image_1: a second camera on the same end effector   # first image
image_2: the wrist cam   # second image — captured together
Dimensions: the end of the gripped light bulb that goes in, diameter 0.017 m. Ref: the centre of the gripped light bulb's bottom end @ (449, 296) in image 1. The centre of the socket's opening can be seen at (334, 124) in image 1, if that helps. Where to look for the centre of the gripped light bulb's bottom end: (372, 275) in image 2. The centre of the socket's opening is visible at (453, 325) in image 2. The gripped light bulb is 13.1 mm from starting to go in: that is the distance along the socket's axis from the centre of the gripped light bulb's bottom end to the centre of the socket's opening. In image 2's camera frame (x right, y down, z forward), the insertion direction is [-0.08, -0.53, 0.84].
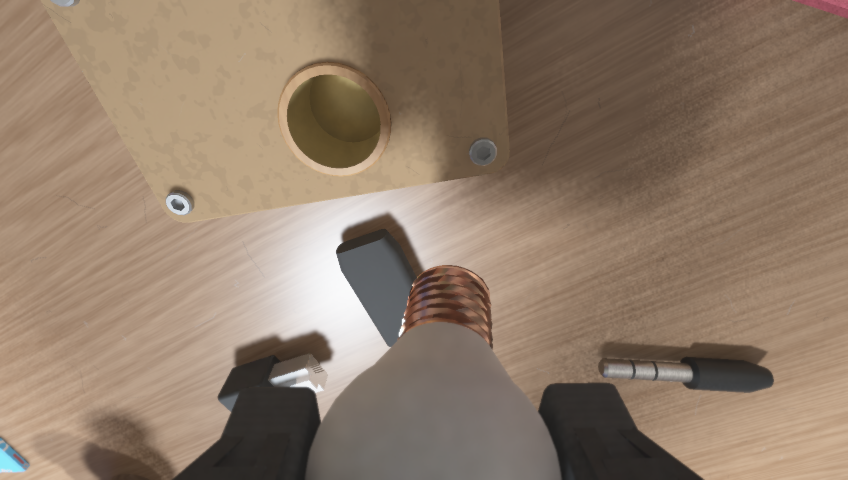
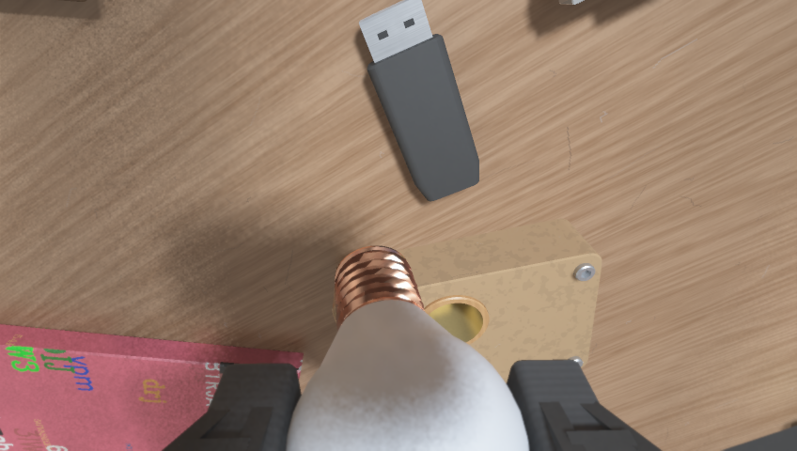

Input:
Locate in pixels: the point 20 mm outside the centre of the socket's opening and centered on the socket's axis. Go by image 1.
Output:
(306, 161)

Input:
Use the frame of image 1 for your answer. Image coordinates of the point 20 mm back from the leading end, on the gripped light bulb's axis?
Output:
(442, 373)

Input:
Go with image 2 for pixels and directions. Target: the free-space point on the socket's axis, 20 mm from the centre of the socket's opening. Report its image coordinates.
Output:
(469, 385)

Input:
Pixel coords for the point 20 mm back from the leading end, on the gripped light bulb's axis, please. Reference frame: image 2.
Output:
(387, 348)

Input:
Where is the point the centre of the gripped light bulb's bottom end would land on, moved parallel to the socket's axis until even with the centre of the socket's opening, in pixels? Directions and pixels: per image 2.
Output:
(371, 241)

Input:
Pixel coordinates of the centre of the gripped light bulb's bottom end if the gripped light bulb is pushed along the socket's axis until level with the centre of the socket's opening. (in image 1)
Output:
(447, 260)

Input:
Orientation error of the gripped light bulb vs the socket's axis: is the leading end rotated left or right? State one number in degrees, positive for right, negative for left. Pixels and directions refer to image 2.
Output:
-5.7

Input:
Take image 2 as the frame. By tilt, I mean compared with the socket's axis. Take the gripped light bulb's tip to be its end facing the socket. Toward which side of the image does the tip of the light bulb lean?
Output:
Left

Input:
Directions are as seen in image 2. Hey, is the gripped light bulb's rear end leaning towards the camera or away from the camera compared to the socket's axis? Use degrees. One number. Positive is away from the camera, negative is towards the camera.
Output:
+1.3

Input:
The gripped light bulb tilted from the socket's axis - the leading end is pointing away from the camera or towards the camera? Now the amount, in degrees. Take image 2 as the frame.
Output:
1.3° towards

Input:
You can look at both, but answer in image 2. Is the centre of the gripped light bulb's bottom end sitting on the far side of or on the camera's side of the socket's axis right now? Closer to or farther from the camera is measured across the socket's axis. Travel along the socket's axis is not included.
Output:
Camera's side

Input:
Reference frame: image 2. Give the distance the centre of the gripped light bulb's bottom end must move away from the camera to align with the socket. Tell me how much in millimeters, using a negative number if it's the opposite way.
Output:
+35.0

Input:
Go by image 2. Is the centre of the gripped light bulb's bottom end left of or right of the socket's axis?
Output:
Left

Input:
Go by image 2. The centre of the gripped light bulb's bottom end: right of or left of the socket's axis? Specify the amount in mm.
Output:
17.5 mm left
